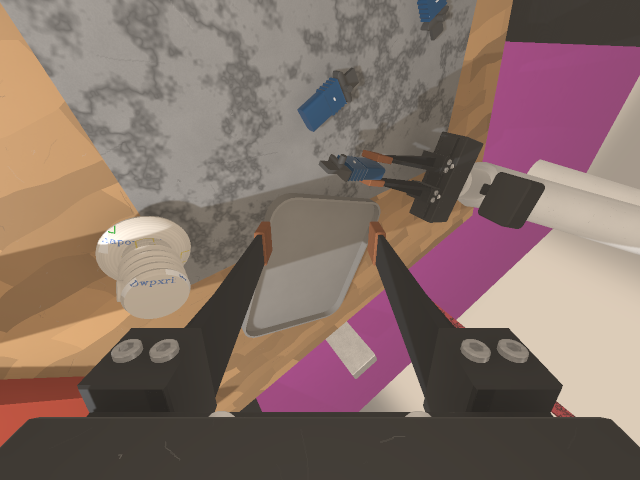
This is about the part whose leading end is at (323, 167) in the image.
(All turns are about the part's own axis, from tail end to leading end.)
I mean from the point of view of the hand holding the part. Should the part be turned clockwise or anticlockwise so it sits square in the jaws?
clockwise
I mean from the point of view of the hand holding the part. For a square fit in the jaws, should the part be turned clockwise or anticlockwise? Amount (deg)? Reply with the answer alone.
15° clockwise
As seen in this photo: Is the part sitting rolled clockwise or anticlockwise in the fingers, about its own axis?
clockwise
